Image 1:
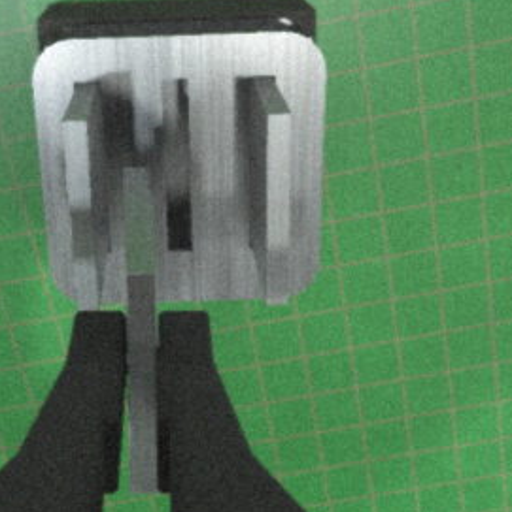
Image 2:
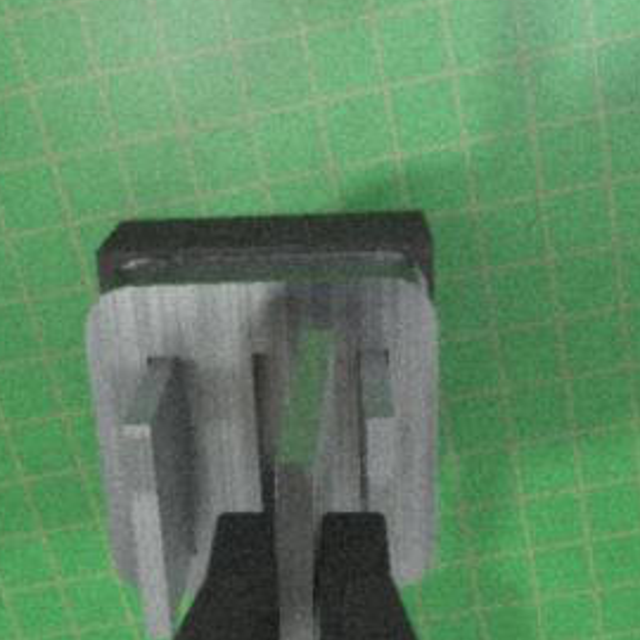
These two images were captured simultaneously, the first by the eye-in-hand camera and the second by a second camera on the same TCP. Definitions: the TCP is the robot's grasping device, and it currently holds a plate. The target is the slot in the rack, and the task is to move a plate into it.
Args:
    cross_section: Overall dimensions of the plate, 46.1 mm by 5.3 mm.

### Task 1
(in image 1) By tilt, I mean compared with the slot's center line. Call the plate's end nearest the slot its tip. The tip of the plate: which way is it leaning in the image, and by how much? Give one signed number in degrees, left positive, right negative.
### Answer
3°

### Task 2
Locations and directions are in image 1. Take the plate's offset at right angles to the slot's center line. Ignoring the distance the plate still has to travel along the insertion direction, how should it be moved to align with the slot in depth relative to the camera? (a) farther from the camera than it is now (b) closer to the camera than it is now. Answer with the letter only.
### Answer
b

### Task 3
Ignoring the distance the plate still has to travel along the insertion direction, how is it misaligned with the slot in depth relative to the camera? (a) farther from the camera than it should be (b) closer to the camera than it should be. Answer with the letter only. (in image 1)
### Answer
a

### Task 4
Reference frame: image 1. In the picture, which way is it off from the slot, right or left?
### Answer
left

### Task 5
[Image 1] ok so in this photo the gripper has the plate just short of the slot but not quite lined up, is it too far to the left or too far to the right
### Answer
too far to the left

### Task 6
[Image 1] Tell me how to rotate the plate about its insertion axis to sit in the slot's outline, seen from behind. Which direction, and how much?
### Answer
Counterclockwise, 2 degrees

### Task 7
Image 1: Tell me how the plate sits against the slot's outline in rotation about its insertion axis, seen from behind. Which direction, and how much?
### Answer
Clockwise, 2 degrees
